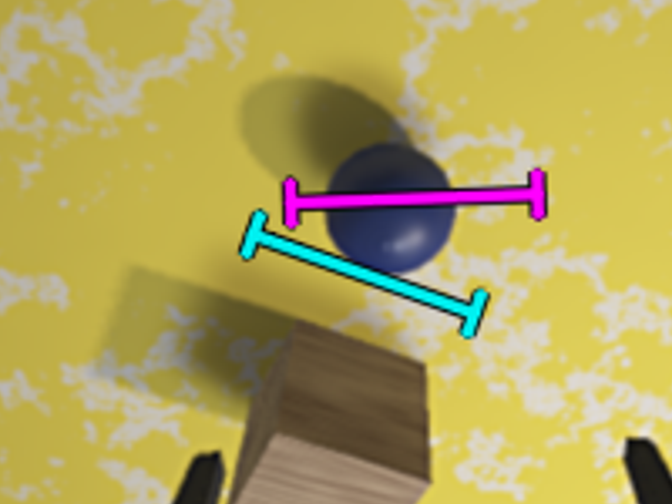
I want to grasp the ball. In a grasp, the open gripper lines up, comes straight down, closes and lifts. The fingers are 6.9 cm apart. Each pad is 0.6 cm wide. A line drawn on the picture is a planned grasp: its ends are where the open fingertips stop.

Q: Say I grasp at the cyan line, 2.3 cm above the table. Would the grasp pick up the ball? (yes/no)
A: no
